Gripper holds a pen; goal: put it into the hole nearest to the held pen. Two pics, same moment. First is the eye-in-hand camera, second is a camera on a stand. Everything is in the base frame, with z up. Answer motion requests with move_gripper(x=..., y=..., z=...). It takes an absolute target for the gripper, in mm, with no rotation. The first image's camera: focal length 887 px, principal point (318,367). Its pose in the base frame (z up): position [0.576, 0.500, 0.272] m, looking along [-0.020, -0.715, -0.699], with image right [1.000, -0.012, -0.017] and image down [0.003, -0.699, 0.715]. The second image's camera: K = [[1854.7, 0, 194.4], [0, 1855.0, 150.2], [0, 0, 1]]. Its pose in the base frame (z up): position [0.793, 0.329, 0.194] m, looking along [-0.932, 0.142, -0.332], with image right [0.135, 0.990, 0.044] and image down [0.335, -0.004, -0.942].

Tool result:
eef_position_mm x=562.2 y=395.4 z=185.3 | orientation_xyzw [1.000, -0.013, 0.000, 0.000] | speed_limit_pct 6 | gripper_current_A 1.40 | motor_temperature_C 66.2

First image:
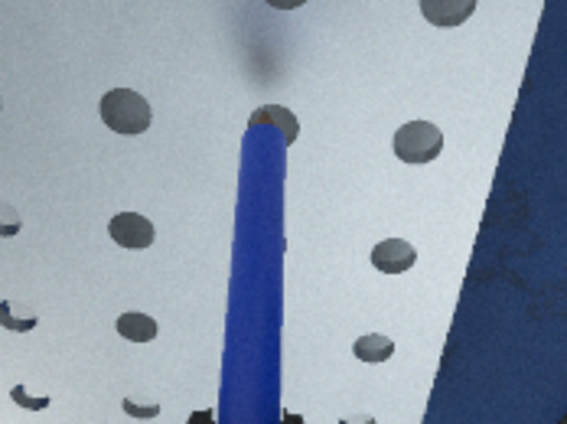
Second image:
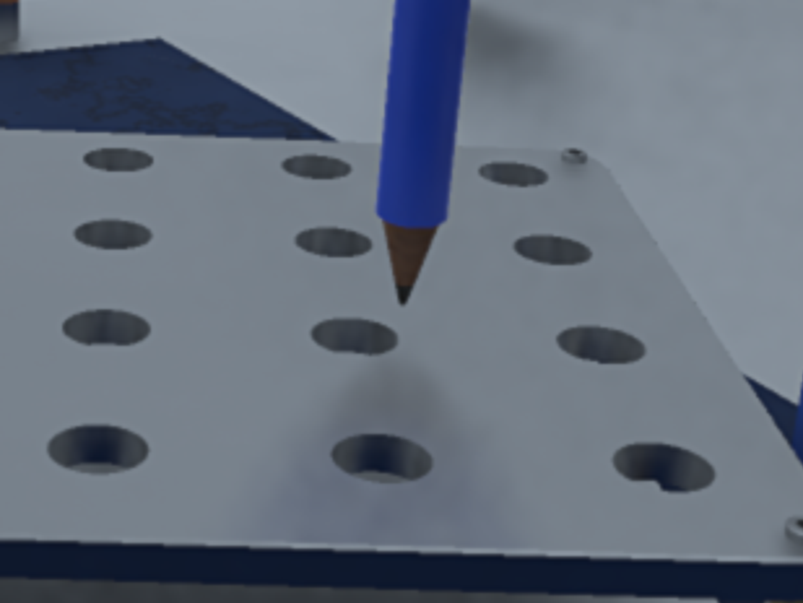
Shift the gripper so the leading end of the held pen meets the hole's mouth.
move_gripper(x=563.4, y=388.5, z=181.0)
